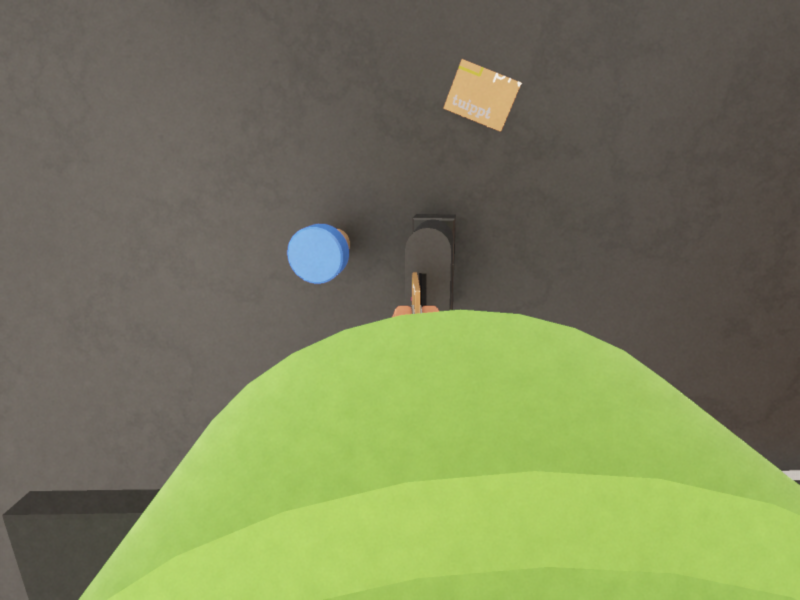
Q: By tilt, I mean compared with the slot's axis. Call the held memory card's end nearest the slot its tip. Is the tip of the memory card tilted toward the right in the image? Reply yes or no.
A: no

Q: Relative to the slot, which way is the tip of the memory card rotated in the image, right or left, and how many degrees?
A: Left, 8 degrees

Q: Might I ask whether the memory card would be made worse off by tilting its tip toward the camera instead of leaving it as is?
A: No

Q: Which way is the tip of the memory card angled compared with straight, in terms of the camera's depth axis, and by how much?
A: Away from the camera, 4°

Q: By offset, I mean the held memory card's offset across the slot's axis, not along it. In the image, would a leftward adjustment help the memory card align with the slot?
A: No
